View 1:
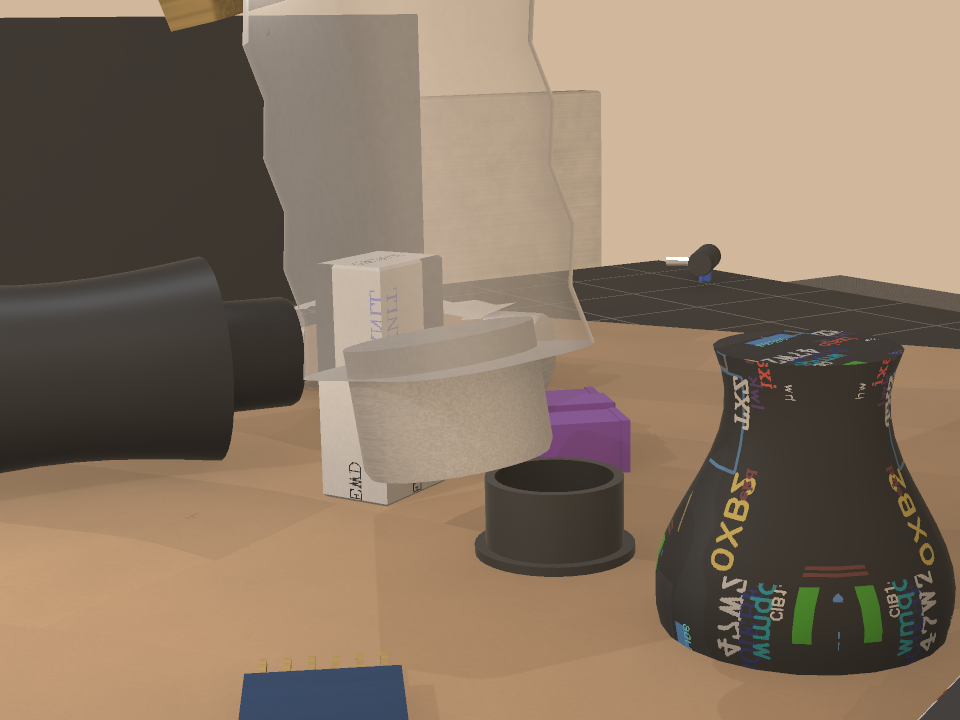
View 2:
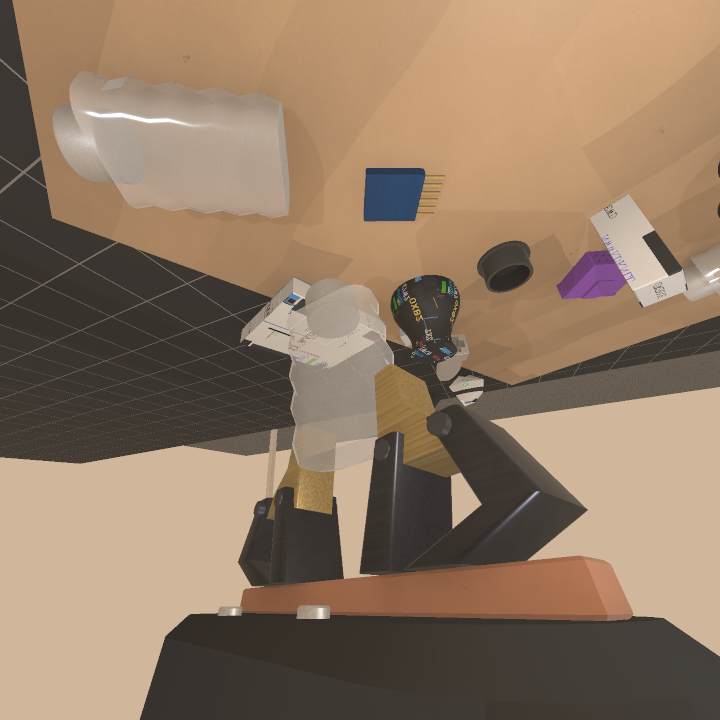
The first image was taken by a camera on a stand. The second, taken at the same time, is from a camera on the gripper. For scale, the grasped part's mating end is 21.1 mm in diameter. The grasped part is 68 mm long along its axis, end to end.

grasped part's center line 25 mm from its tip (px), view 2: [337, 342]

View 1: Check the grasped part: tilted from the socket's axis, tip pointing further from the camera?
no

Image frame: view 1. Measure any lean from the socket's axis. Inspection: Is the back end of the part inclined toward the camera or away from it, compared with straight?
The back end is inclined 6° away from the camera.
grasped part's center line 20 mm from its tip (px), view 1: [429, 282]
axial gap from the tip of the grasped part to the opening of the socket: 30.9 mm
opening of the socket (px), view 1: [554, 475]
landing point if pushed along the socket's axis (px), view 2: [329, 245]
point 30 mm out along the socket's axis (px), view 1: [552, 310]

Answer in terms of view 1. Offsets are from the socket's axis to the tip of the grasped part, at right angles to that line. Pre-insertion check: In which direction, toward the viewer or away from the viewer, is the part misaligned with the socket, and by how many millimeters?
Toward the viewer, 103.4 mm

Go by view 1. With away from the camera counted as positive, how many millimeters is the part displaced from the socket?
-103.4 mm
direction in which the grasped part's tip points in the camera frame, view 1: [0.17, 0.98, 0.10]
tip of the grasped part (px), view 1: [460, 461]
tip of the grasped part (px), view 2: [329, 297]
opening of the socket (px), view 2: [509, 278]
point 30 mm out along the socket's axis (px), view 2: [525, 322]

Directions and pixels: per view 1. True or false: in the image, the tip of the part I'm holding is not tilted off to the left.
True

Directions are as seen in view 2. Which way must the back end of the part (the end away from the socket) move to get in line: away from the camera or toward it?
Away from the camera

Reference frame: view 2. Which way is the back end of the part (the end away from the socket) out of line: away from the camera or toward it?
Toward it
